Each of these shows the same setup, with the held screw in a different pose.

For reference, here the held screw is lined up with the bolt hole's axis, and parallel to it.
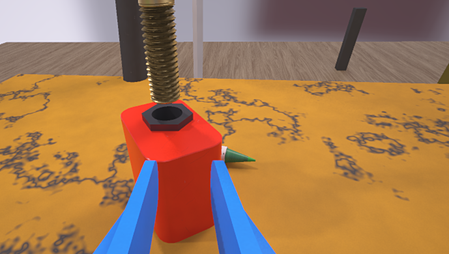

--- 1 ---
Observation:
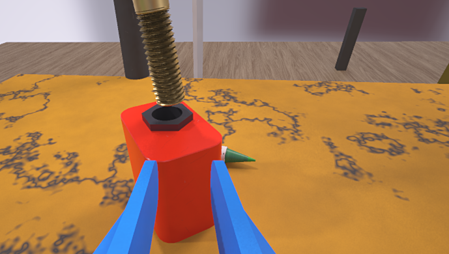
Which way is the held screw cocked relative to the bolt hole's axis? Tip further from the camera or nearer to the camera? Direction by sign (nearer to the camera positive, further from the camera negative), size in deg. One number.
3

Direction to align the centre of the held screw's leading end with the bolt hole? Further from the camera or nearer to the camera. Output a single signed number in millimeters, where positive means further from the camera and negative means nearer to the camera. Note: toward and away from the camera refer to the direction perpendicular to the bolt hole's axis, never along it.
-2

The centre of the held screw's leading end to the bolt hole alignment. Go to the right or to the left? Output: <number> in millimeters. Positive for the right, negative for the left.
-3

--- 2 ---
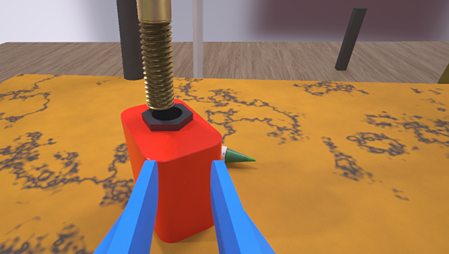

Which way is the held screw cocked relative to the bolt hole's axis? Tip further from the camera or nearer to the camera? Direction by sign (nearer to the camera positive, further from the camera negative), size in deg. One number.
0

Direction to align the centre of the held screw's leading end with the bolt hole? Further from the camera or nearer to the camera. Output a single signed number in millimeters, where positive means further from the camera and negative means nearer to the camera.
-10

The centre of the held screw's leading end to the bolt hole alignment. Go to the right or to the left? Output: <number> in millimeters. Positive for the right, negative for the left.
4

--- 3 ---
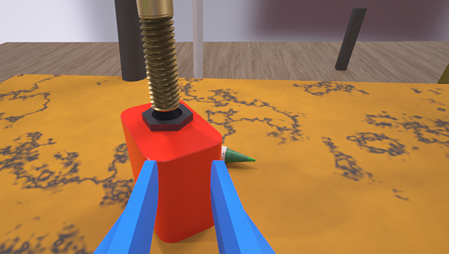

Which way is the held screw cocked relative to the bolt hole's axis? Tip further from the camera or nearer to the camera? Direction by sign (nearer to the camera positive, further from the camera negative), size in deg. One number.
1

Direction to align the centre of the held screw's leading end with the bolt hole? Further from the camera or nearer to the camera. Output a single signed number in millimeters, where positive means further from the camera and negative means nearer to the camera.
0

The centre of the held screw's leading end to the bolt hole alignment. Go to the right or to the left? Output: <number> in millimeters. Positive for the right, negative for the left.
0

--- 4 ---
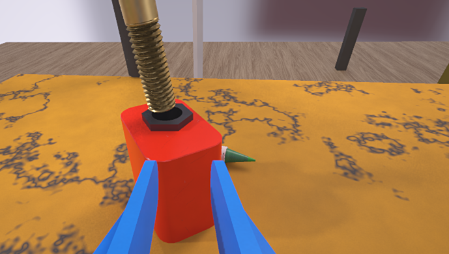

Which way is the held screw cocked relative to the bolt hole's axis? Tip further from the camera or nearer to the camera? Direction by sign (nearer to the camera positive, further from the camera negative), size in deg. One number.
-1

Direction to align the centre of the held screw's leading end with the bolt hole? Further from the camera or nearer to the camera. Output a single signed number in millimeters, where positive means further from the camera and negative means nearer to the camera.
-5

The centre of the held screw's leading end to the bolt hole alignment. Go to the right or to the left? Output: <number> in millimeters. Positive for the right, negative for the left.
3

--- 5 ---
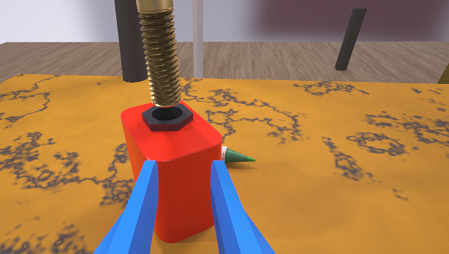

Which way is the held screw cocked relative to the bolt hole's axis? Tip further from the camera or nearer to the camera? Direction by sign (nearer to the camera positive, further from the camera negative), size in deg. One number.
-2

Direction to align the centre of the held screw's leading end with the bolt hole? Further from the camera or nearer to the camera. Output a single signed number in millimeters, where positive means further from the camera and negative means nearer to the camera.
0

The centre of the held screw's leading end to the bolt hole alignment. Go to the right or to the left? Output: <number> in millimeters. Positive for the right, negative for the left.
-1

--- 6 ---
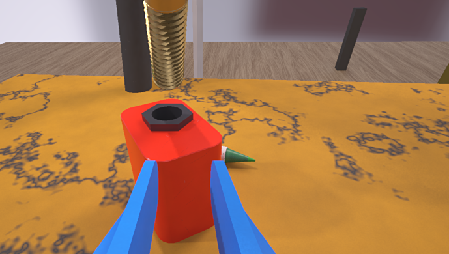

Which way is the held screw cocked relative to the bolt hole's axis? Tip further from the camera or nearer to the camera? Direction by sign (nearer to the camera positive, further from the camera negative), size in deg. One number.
-32

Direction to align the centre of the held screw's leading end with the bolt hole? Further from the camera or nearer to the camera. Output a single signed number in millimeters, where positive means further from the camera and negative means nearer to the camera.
-1

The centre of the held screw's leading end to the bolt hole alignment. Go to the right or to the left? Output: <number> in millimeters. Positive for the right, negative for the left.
-3

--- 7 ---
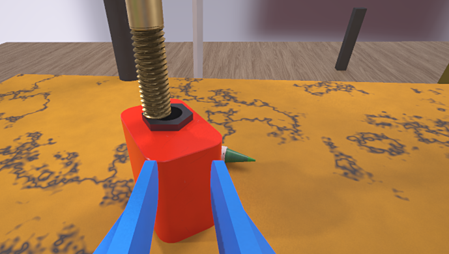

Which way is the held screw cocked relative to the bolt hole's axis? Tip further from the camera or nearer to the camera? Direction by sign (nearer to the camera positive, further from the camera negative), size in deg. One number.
0

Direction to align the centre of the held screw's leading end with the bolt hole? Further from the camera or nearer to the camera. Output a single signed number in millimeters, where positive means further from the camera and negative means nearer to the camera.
-1

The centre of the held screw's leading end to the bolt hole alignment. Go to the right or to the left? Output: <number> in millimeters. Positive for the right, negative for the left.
7
